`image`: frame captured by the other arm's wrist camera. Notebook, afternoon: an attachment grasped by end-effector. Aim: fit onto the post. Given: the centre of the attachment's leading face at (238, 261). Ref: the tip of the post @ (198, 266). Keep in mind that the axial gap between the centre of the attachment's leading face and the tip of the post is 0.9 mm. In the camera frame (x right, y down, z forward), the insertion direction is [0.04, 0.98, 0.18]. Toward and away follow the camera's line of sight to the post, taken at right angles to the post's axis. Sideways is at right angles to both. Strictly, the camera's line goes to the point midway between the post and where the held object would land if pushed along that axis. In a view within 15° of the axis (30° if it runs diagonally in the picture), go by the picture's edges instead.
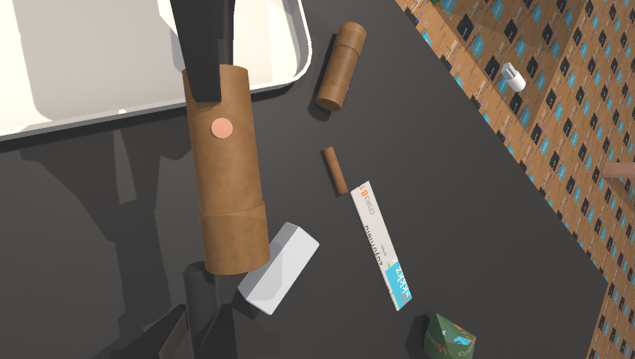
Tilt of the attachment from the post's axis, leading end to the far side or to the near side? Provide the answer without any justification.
near side

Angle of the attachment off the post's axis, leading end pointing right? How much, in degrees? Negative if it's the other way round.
1

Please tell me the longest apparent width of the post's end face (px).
27 px

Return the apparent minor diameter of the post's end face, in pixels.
10 px

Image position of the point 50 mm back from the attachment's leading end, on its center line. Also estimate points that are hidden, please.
(221, 115)

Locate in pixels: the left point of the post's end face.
(185, 268)

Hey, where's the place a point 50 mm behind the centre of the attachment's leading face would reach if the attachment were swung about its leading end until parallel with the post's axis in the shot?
(225, 114)

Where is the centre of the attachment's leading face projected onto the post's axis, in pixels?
(197, 264)

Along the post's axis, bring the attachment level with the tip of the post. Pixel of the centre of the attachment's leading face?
(239, 264)
